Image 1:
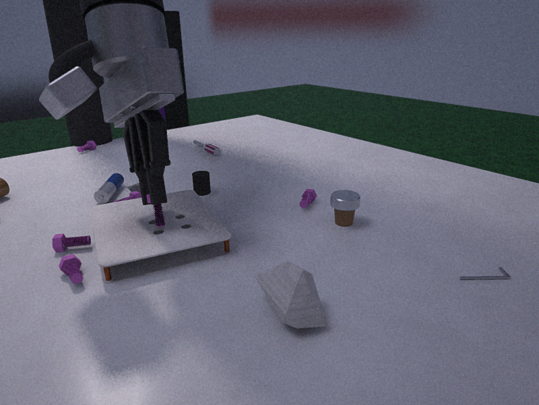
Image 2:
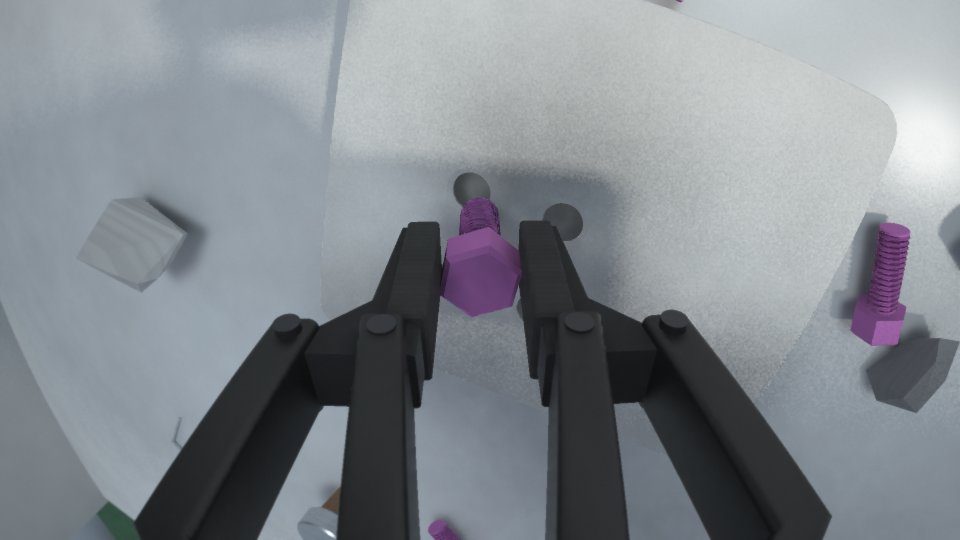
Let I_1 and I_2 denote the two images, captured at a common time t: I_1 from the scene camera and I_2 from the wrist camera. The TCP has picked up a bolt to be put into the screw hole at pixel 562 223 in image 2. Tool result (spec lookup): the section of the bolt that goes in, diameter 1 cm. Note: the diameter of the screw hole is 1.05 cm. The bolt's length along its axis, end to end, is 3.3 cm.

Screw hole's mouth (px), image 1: (153, 221)
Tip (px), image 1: (160, 226)
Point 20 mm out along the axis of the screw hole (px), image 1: (150, 203)
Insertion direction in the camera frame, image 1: [0.01, 0.92, 0.39]
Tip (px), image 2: (479, 214)
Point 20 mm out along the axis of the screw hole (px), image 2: (545, 255)
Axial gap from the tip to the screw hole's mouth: 3 mm
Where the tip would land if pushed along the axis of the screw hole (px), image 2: (483, 210)
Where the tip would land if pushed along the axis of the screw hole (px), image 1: (161, 228)
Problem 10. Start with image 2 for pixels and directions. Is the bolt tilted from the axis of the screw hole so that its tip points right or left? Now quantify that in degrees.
19° left
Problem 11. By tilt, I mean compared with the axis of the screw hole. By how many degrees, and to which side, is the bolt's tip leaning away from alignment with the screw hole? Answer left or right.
19 degrees, left
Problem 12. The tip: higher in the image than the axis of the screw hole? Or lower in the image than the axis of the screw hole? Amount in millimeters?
1 mm higher
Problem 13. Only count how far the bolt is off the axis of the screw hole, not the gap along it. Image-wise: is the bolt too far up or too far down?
Too far up
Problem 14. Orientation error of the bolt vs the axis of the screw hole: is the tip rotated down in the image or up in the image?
Up
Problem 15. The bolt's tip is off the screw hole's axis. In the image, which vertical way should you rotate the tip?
Down
